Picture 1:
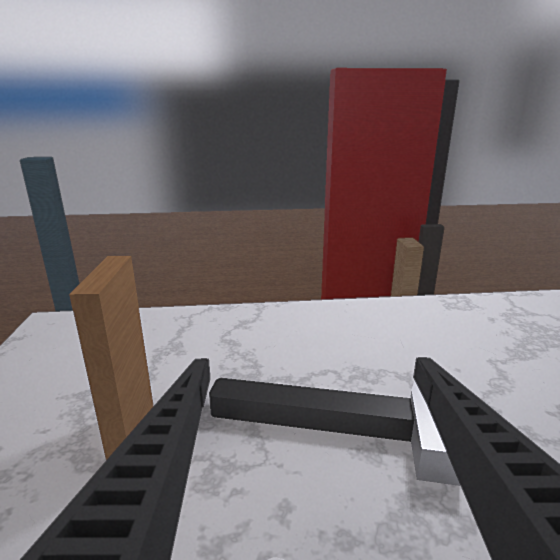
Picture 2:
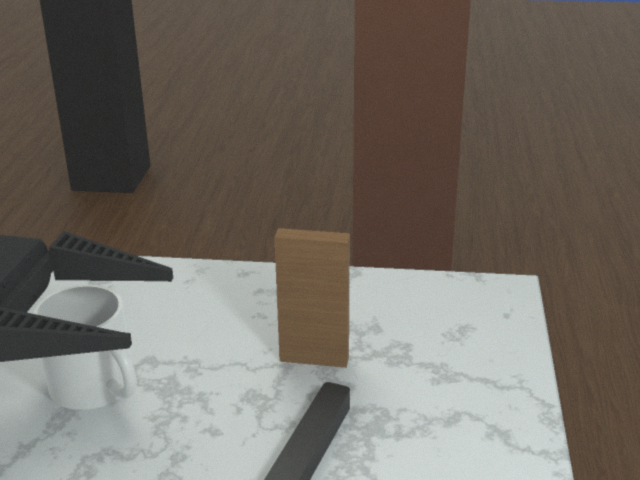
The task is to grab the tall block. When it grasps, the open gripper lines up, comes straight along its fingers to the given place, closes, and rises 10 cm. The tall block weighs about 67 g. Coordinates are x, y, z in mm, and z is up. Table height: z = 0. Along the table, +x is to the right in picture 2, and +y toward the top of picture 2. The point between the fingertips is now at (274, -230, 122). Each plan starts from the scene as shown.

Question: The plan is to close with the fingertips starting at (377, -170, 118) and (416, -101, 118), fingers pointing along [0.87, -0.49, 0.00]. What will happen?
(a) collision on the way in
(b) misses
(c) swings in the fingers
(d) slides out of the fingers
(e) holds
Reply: e

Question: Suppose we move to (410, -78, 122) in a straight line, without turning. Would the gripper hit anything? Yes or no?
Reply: Yes

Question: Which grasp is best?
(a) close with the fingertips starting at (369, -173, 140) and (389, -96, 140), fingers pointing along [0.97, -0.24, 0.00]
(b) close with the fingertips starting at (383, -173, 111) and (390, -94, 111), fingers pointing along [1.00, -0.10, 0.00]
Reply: (b)

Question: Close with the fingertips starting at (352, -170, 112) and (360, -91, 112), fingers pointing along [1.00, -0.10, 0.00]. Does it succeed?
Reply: No.

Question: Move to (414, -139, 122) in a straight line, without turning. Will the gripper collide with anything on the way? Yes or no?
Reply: Yes
